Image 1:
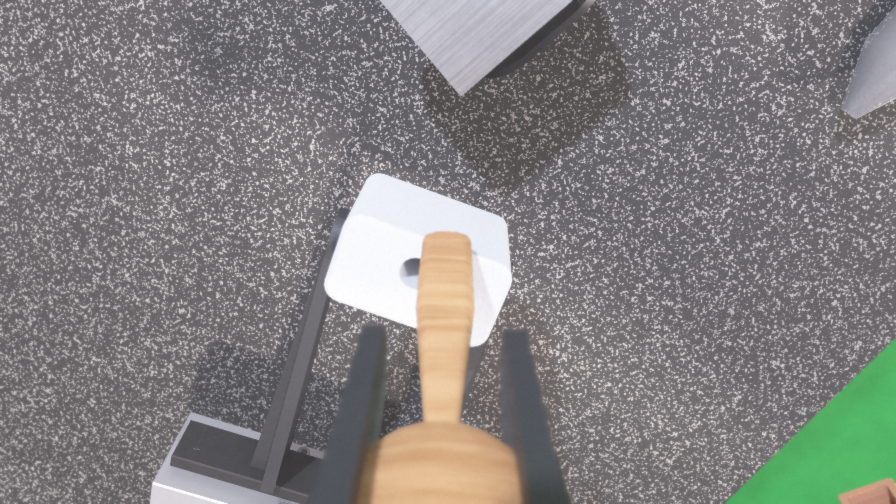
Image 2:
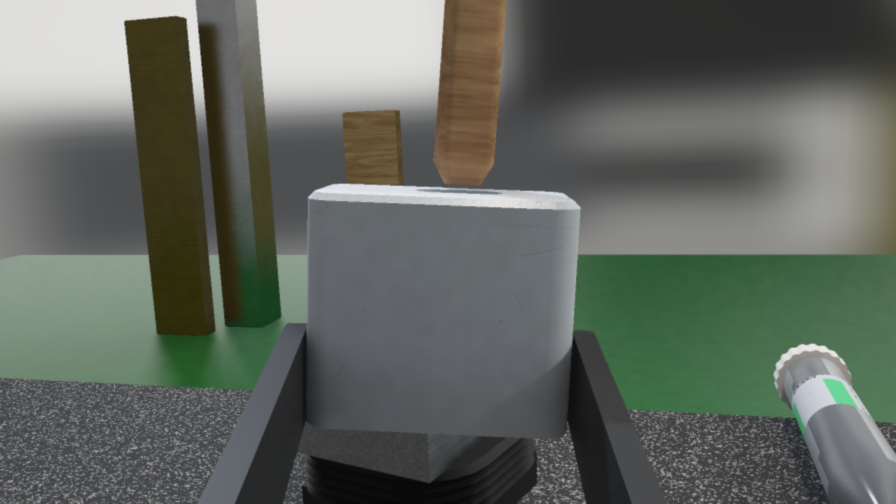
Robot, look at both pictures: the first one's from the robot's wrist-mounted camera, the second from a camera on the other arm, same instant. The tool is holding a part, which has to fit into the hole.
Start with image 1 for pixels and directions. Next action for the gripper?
Tilt the part's rear end 2 deg left, pivoting on its leading end. Roll it 19 deg clockwise, as seen from its rear end. Shift the part 2.9 mm left and 11.7 mm away from the camera. Then push it straight in.
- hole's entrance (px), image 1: x=428, y=278
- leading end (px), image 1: x=446, y=236
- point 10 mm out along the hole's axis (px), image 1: x=426, y=294
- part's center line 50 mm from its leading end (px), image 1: x=444, y=334
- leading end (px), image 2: x=462, y=184
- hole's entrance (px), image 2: x=458, y=191
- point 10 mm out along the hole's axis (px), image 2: x=460, y=133
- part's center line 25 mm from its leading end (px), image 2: x=472, y=47
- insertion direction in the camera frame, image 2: [-0.04, 0.99, 0.15]
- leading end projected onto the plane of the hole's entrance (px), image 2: x=462, y=187
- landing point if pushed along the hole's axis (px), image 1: x=447, y=235
